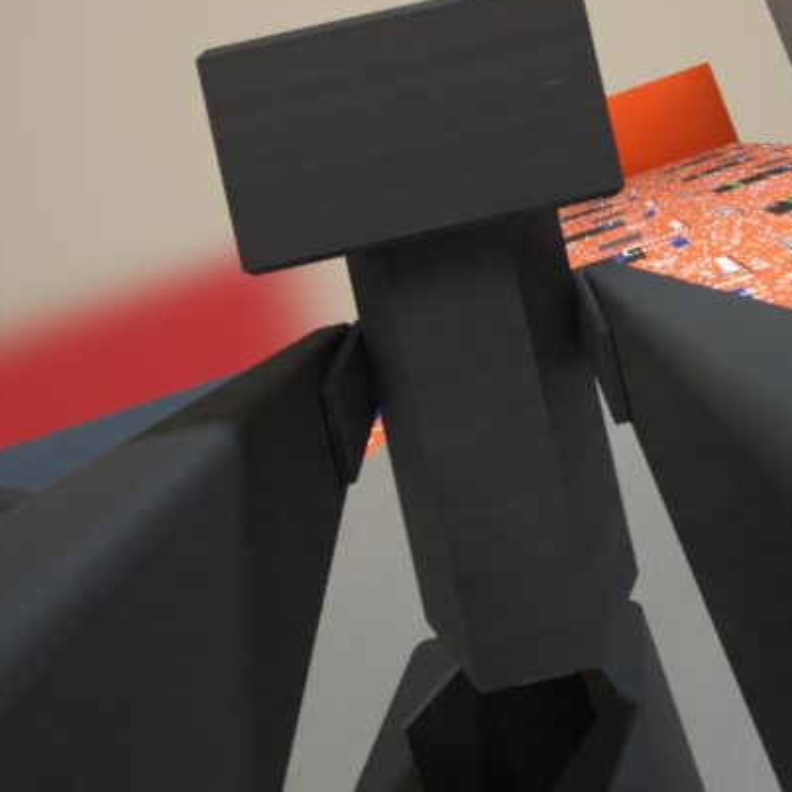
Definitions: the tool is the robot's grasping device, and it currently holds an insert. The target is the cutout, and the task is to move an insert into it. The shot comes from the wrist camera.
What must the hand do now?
Tilt the insert's back end 5 degrees left and 8 degrees away from the camera, pivoting on its tip. Turn it 12 degrees clockwise, as seen from its back end. Shift the insert 8 mm left and 4 mm away from the camera. Then slide it straight in.
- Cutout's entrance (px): (504, 708)
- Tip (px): (533, 604)
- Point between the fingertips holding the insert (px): (475, 331)
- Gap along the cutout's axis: 13 mm
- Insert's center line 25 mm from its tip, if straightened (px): (475, 425)
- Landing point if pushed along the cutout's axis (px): (566, 703)
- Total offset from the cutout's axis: 9 mm
